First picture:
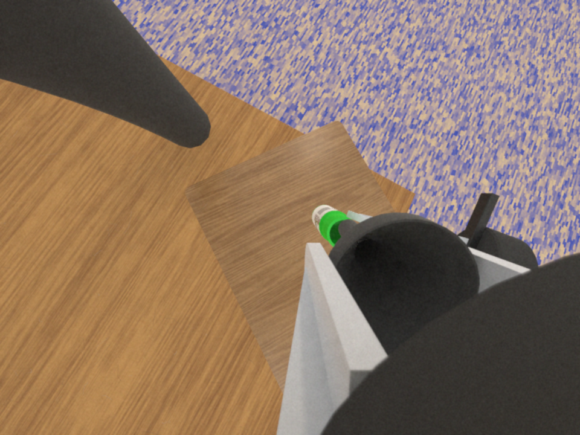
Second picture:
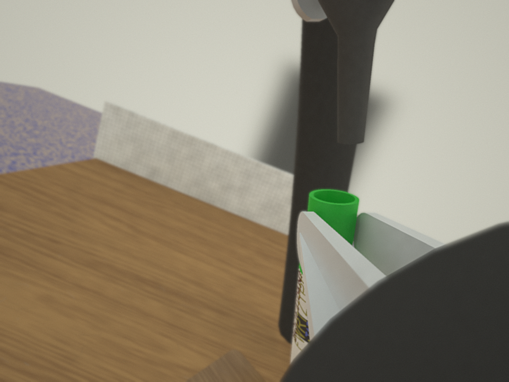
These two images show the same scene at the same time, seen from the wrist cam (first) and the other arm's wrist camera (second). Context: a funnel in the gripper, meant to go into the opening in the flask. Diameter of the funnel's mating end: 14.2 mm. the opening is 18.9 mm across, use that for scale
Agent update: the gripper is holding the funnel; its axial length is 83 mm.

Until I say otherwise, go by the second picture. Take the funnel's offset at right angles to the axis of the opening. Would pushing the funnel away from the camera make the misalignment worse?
Yes

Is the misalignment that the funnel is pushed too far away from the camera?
Yes

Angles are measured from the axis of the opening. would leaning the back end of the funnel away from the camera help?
yes

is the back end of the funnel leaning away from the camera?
no

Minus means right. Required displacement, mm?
4 mm

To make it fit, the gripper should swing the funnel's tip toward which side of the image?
Left
